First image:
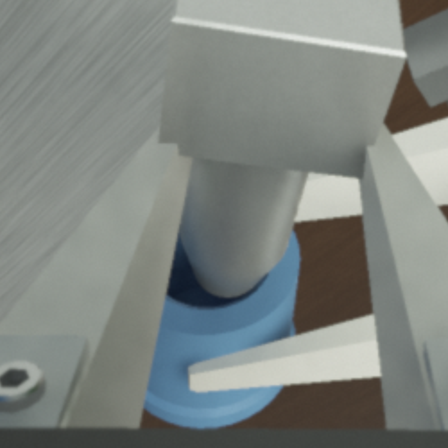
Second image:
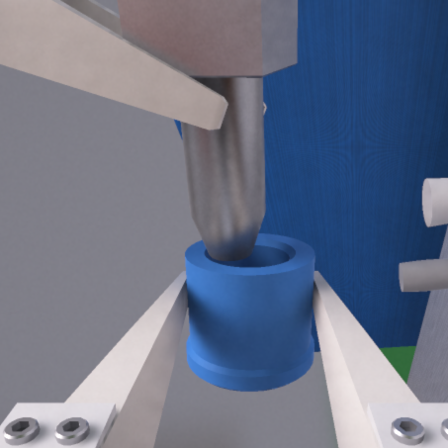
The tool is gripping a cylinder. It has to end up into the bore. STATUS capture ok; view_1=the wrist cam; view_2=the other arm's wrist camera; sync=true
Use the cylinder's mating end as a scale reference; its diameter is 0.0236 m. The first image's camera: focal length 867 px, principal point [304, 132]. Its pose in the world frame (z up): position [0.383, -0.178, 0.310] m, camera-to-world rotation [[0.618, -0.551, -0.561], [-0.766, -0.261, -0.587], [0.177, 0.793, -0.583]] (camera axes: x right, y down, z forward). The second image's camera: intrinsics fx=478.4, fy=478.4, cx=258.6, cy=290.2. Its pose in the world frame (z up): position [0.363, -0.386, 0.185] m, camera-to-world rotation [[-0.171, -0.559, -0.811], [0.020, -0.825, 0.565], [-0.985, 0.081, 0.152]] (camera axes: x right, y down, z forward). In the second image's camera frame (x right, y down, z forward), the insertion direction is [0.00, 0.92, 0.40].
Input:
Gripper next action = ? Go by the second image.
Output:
Swing the cylinder's back end 2 degrees right and 6 degrees farther from the camera, pivoting on its tip. Shift the cylinder 6 mm right and 3 mm farther from the camera. Then push it straight in.
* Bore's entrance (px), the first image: [206, 254]
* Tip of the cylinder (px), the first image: [226, 270]
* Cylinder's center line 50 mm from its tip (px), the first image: [260, 113]
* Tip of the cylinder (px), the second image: [230, 251]
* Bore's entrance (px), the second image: [250, 251]
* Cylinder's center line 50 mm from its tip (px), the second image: [220, 86]
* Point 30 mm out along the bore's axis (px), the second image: [249, 159]
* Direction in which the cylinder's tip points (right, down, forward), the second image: [0.03, 0.87, 0.49]
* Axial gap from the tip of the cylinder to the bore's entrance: 1 mm
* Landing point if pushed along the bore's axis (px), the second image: [230, 254]
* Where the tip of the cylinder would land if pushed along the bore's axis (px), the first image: [226, 273]
